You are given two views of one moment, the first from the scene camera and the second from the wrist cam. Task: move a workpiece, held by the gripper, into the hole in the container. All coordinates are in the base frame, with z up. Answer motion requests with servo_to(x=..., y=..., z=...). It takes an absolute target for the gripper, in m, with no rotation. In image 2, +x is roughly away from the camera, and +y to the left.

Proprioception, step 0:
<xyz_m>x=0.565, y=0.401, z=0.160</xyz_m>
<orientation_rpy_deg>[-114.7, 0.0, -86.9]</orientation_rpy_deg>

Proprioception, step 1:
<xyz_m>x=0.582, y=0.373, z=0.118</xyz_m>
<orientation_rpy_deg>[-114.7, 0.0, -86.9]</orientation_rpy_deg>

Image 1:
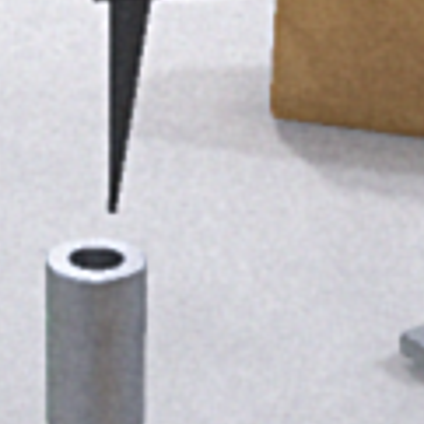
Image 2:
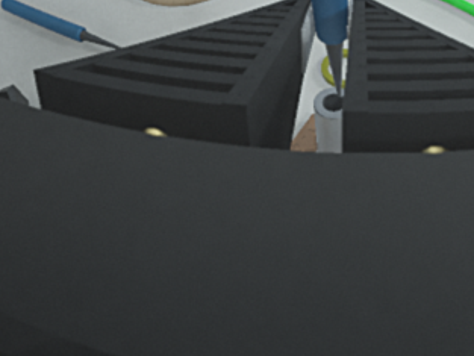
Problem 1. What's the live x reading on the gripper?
0.582 m
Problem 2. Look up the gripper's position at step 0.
x=0.565, y=0.401, z=0.160
